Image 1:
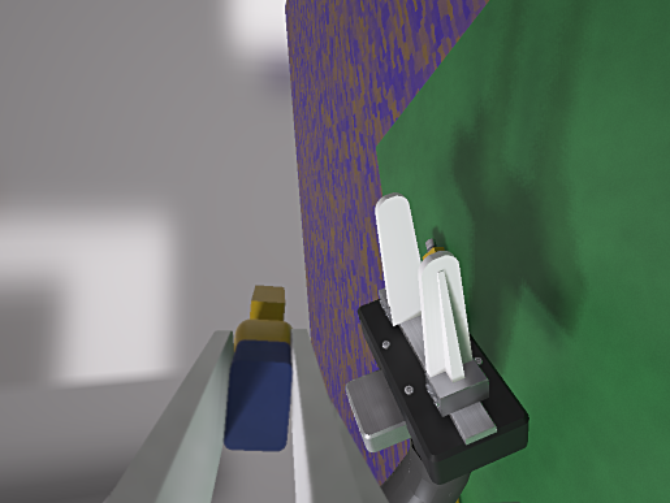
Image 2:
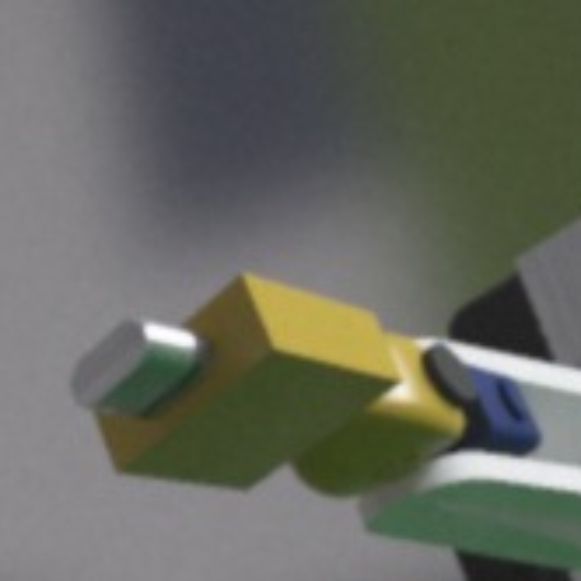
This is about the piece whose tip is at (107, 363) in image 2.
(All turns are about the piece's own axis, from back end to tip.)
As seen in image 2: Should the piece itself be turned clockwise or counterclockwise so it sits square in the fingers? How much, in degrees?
Clockwise, 5°
